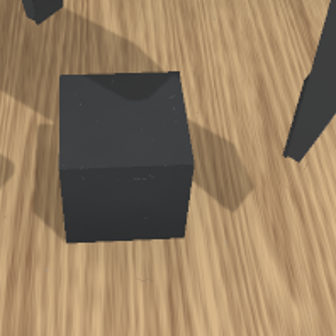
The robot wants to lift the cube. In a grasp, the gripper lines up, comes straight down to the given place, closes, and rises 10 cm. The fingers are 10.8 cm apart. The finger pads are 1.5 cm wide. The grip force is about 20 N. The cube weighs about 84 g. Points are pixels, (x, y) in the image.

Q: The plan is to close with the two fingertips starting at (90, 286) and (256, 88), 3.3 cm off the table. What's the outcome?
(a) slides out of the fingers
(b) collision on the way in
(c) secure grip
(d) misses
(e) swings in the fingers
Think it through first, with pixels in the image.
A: Way in: clear.
The fingers overlap it by 1.3 cm from their tips.
They meet a corner or a slope.
That's too steep for friction to hold.
Answer: a
